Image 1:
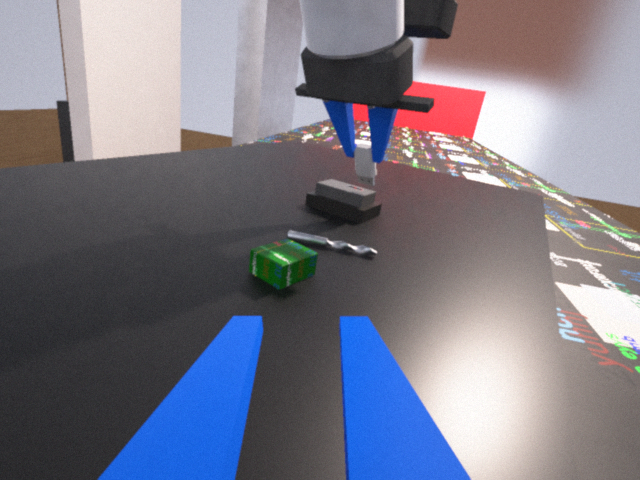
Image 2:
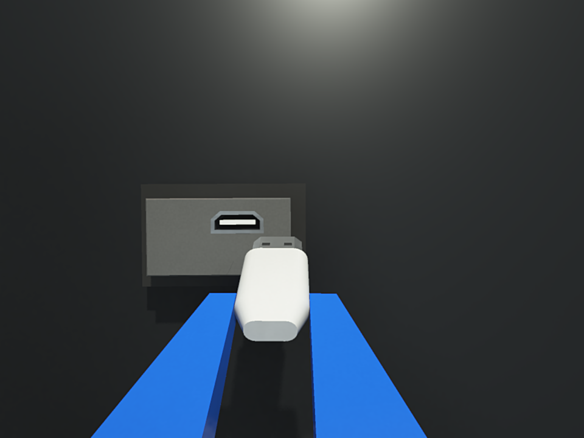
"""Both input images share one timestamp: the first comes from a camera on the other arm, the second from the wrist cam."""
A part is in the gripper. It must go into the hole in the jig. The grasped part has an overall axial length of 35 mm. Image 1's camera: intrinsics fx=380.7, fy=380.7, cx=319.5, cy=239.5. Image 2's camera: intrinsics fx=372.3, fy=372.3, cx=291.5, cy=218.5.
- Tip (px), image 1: (367, 183)
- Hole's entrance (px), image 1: (354, 187)
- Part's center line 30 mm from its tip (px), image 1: (364, 151)
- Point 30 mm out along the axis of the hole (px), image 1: (361, 152)
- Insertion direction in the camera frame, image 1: [-0.14, 0.92, 0.37]
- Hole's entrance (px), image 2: (237, 222)
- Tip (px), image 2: (277, 242)
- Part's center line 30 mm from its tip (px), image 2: (271, 315)
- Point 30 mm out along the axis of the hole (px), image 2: (219, 226)
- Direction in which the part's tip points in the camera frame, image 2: [0.01, -0.48, 0.88]
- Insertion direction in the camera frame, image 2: [-0.01, -0.02, 1.00]
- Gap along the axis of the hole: 8.2 mm
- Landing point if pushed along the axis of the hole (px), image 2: (278, 240)
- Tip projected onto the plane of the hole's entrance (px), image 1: (365, 192)
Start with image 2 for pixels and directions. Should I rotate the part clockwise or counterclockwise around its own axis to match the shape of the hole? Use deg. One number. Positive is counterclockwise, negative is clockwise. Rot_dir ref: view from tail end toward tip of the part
0
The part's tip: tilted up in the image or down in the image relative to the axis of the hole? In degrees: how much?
Up, 27°
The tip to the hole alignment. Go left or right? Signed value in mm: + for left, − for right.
13.0
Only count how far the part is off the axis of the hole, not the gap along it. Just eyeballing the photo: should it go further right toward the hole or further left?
It should go further left.
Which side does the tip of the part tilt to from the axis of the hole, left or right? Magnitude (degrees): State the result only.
Right, 1°
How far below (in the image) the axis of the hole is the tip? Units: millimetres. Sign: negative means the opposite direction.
5.8
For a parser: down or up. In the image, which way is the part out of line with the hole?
down
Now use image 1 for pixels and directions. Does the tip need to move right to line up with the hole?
No
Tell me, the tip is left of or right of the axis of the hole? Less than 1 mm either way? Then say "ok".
Right
